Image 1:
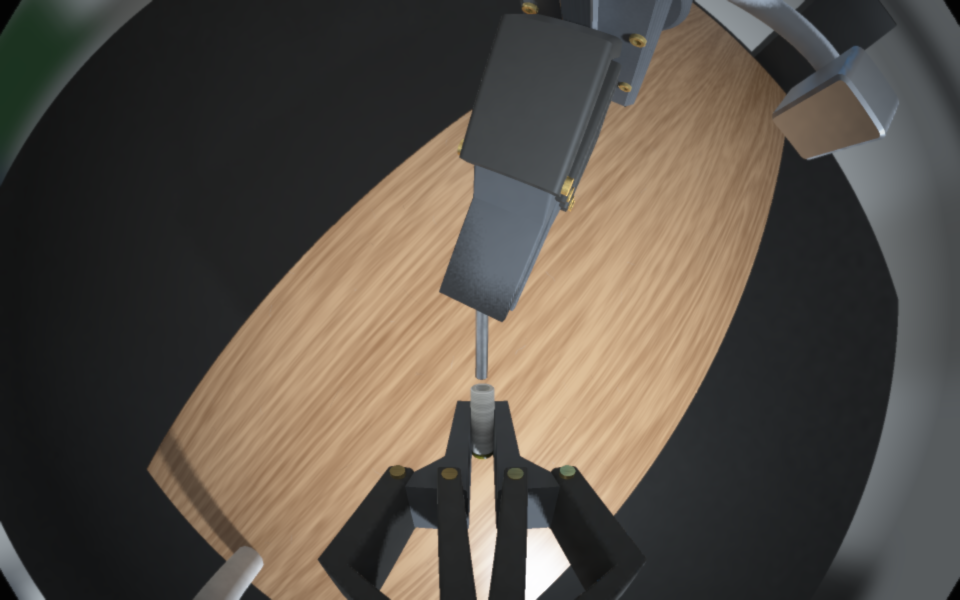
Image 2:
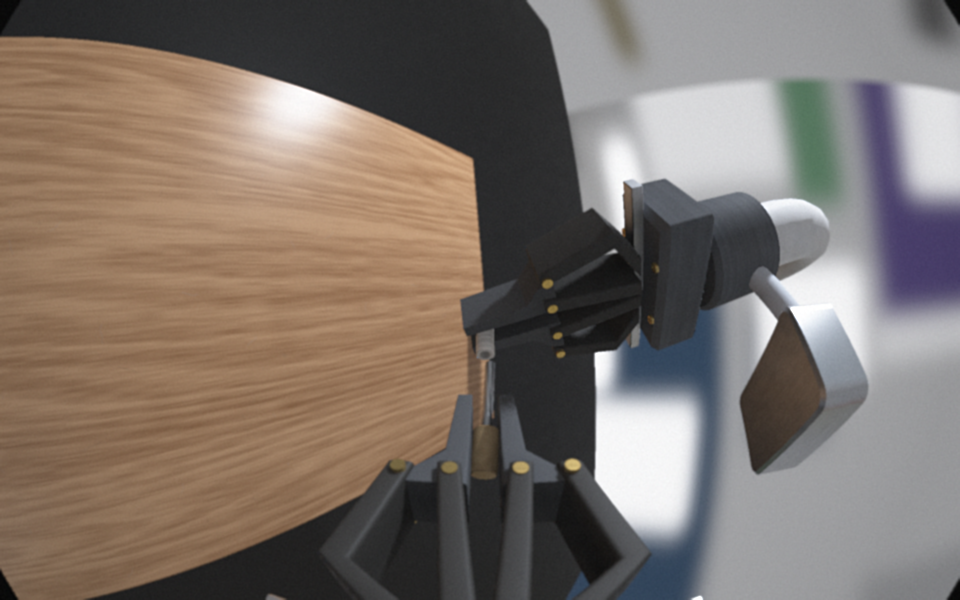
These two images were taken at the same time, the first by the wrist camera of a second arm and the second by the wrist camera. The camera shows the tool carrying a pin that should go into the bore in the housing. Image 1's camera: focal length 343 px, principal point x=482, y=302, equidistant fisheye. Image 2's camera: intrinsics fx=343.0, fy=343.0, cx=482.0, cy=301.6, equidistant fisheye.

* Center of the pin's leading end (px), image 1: x=481, y=378
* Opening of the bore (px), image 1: x=482, y=387
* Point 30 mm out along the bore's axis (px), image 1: x=482, y=304
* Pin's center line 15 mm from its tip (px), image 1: x=481, y=335
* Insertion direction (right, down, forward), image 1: [0.00, 0.98, 0.20]
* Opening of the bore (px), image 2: x=485, y=354
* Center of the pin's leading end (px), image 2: x=490, y=363
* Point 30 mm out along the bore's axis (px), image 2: x=484, y=412
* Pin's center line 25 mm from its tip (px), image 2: x=487, y=411
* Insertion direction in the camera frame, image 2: [0.01, -0.67, 0.74]
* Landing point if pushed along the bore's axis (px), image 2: x=490, y=354
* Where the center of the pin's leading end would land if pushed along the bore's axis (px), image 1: x=481, y=390
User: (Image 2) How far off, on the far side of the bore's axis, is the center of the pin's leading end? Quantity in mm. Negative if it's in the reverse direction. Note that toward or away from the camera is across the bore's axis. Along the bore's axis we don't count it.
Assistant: -0.2
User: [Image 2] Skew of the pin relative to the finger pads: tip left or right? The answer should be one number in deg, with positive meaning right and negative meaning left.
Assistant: 2.8
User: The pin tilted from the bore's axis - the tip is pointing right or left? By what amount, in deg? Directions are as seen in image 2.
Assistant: 2.9° right
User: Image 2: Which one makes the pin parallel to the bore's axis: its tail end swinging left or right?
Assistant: Right
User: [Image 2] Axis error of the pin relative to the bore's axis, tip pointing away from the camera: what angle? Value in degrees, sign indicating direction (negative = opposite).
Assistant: 0.0
